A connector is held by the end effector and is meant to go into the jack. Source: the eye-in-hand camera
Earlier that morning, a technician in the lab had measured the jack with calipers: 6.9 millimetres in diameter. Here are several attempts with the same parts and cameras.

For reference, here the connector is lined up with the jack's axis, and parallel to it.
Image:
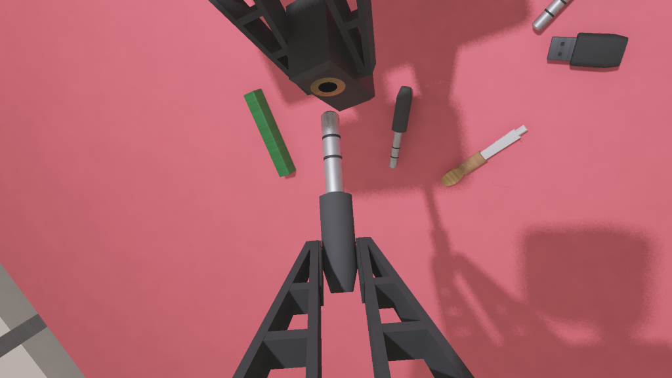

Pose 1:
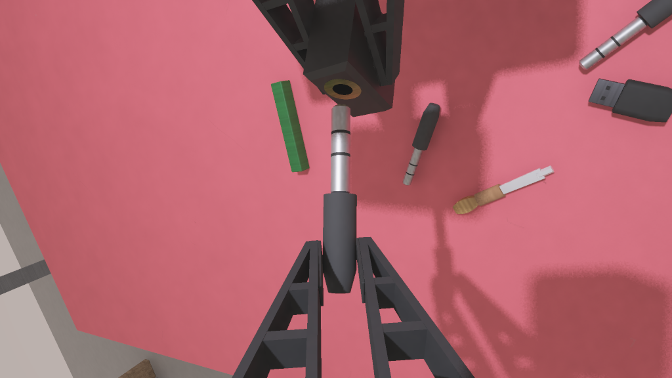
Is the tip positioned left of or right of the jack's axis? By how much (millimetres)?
Right, 0.3 mm
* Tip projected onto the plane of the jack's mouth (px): (343, 91)
